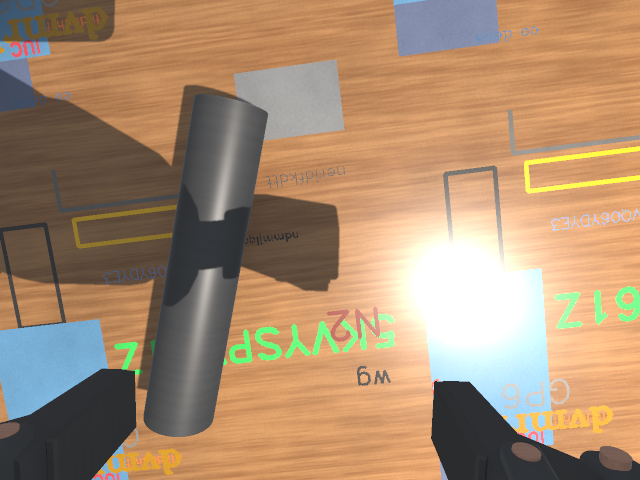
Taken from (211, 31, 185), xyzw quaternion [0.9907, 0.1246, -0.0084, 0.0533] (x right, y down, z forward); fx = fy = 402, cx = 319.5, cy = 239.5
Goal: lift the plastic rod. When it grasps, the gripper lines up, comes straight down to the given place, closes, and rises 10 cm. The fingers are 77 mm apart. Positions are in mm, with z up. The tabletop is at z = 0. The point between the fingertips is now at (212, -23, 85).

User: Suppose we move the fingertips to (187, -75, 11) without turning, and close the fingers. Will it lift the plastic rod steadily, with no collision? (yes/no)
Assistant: yes

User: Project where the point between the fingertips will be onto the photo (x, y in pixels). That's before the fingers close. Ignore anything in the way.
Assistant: (222, 410)

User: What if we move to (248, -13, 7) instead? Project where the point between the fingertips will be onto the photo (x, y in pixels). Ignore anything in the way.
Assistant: (386, 314)

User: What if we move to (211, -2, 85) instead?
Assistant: (298, 325)

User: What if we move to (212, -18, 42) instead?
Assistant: (300, 330)

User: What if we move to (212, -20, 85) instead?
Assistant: (286, 390)
